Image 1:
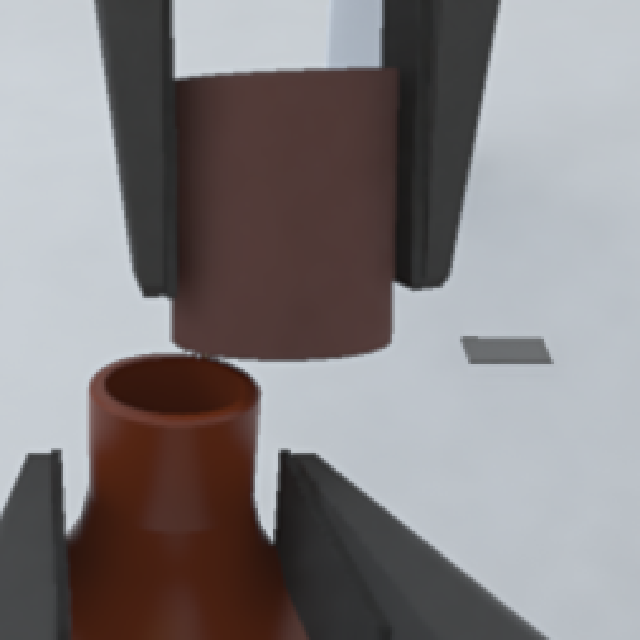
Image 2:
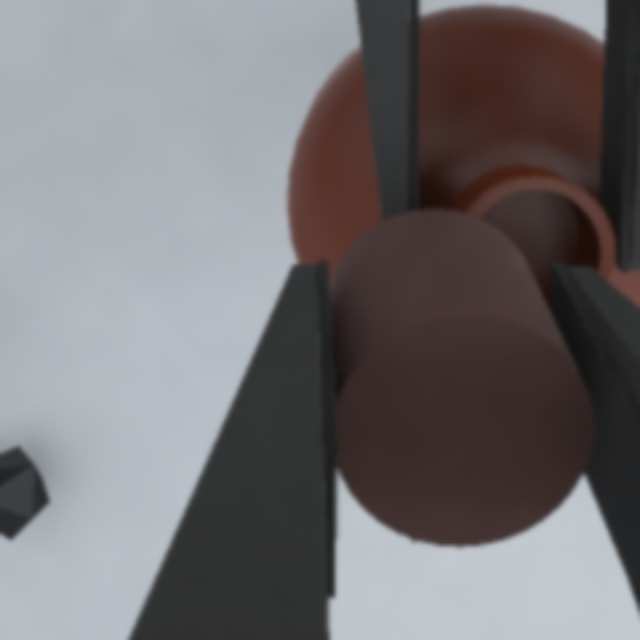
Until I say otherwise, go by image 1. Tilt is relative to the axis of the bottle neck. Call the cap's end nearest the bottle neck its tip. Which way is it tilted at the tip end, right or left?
right
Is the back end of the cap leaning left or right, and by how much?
Left, 3°
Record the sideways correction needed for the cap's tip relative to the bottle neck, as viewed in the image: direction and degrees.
Left, 3°
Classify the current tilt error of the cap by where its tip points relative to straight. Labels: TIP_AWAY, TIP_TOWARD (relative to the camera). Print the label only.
TIP_TOWARD
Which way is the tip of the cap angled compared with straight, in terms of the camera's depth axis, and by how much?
Toward the camera, 12°
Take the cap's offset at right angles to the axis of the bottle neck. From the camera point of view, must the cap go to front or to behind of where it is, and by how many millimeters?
To front, 7.7 mm
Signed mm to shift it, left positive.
11.2 mm
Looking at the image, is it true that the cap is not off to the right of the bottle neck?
No
